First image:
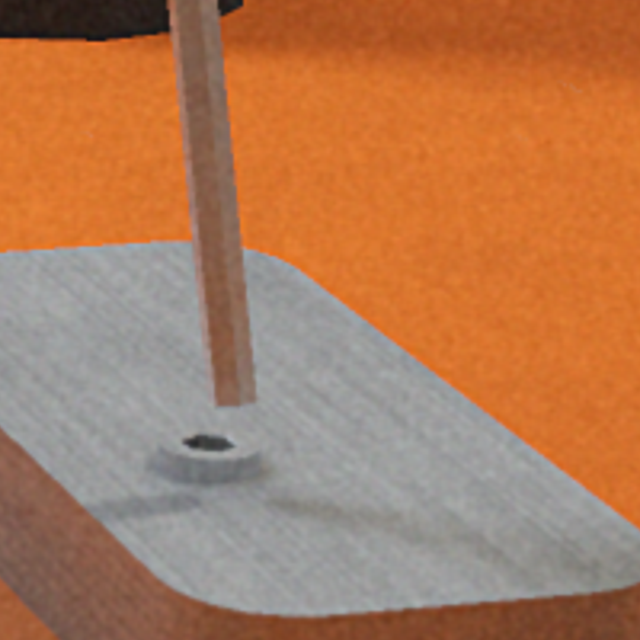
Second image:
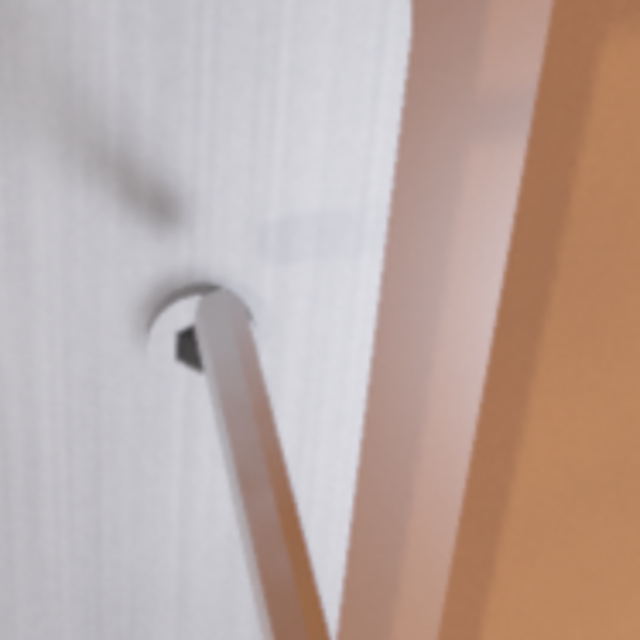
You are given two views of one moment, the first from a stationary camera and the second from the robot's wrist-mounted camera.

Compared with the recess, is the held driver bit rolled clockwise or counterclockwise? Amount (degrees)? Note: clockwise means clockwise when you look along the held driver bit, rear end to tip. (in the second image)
5 degrees clockwise

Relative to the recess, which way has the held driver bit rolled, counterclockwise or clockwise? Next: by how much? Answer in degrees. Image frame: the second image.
5 degrees clockwise

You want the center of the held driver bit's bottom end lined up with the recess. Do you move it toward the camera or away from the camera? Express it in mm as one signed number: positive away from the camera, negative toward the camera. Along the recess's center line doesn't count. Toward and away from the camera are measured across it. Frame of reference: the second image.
5.7

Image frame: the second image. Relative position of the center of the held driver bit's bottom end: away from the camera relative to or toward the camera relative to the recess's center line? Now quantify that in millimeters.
5.7 mm toward

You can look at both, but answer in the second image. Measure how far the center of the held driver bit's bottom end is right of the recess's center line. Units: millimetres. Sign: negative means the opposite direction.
1.5

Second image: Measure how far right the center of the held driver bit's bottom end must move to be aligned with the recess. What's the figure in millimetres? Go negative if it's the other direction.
-1.5

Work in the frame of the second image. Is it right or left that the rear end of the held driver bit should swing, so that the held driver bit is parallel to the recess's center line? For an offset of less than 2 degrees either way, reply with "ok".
Left

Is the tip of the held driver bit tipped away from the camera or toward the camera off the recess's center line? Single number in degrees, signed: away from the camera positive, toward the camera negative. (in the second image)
-10
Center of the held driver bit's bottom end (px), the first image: (233, 404)
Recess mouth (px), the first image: (209, 441)
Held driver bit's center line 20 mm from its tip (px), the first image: (208, 160)
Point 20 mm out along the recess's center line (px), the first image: (222, 208)
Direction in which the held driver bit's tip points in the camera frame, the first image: [0.12, 0.98, 0.13]
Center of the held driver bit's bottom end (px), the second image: (218, 308)
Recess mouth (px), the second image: (202, 346)
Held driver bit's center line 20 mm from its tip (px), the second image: (264, 501)
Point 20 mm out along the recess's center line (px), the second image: (217, 490)
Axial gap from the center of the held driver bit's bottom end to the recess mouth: 5.3 mm
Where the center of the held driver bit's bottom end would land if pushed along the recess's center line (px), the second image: (214, 275)
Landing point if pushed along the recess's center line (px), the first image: (229, 467)

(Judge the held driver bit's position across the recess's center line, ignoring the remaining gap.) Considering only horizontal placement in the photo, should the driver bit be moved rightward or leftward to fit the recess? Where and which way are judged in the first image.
It should be moved leftward.

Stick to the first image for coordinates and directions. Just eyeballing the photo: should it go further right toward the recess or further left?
It should go further left.
